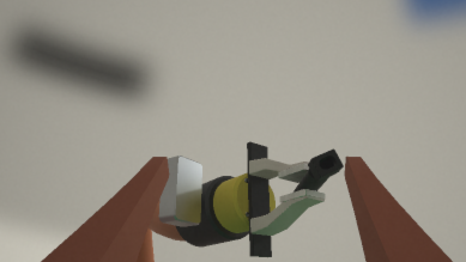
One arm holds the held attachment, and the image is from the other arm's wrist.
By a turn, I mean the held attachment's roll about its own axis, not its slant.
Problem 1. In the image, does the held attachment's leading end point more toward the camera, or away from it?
Toward

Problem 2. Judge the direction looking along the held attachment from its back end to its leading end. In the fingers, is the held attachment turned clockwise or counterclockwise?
Clockwise

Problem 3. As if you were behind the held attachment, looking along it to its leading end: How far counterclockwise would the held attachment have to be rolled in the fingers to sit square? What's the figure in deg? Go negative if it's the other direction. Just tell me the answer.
24

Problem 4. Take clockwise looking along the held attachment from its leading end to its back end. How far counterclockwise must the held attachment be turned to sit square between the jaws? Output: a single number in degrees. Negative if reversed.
-24

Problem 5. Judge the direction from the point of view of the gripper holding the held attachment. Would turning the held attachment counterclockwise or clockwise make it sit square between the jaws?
Counterclockwise
